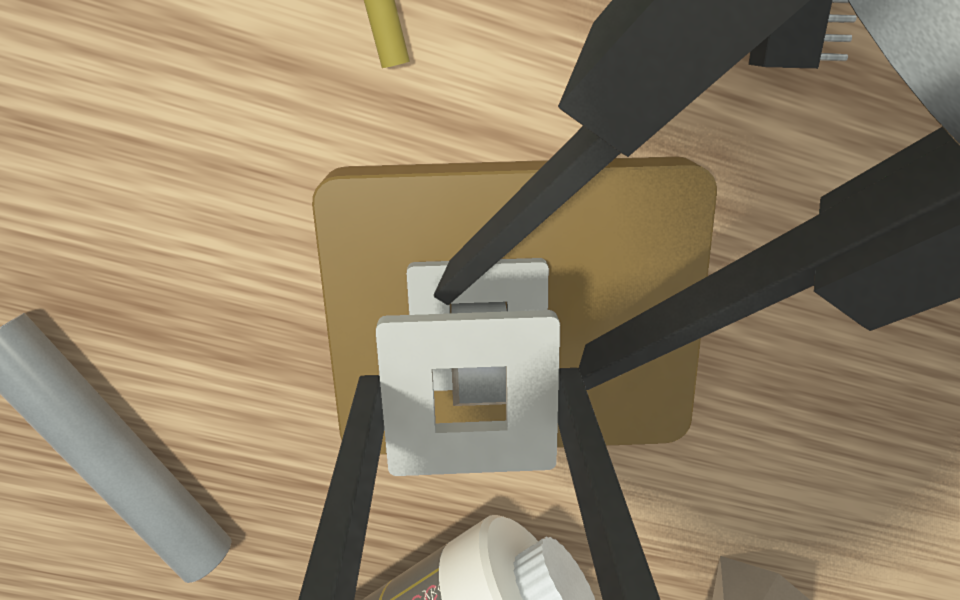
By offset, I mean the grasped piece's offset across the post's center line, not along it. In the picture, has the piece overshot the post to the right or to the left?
It has overshot to the left.
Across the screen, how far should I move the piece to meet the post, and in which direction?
3.4 mm to the right
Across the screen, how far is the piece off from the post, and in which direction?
3.4 mm to the left
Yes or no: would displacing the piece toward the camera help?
No
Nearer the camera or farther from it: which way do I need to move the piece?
Farther from it.
